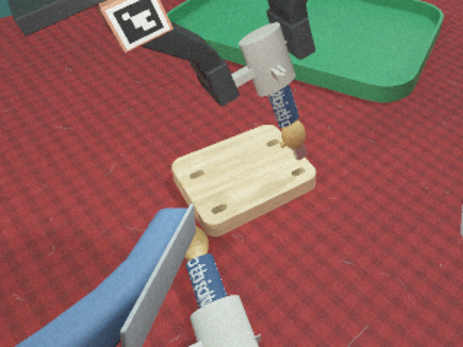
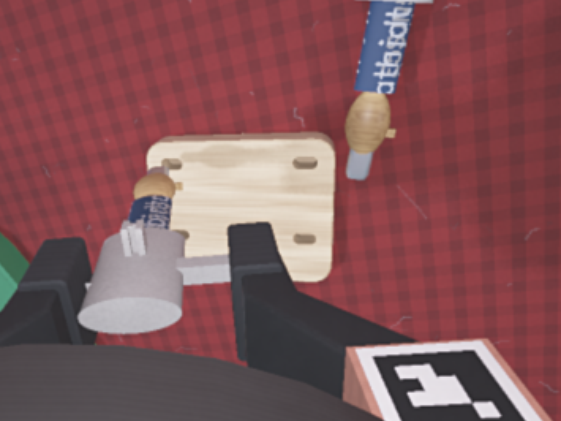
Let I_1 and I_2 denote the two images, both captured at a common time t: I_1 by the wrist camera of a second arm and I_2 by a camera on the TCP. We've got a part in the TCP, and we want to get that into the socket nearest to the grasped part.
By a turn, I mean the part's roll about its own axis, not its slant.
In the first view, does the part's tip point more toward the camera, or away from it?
Away
